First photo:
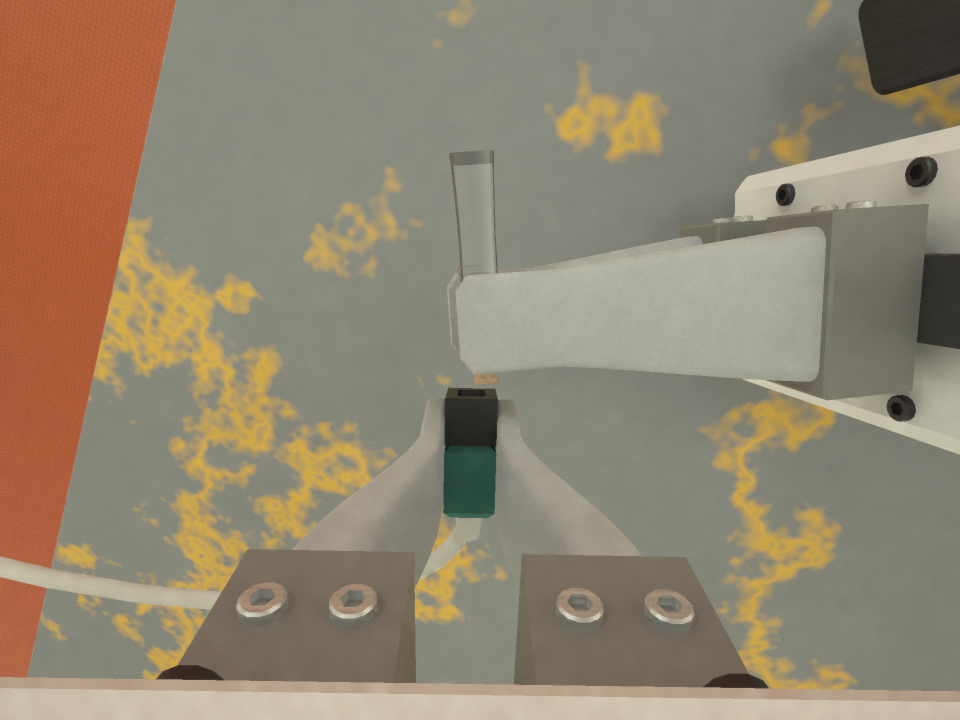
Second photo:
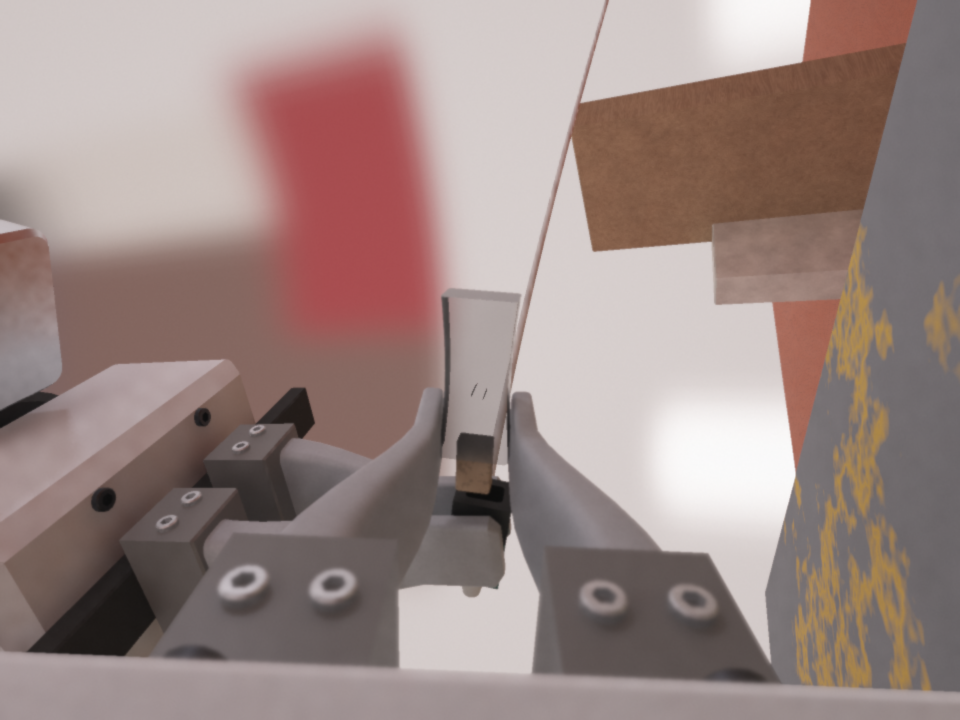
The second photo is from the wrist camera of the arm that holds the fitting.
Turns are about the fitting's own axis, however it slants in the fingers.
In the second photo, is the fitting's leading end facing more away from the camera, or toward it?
Away
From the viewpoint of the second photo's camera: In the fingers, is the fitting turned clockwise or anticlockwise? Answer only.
Clockwise
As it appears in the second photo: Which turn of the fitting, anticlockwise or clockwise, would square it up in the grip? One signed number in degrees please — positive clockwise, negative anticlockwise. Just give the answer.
-9
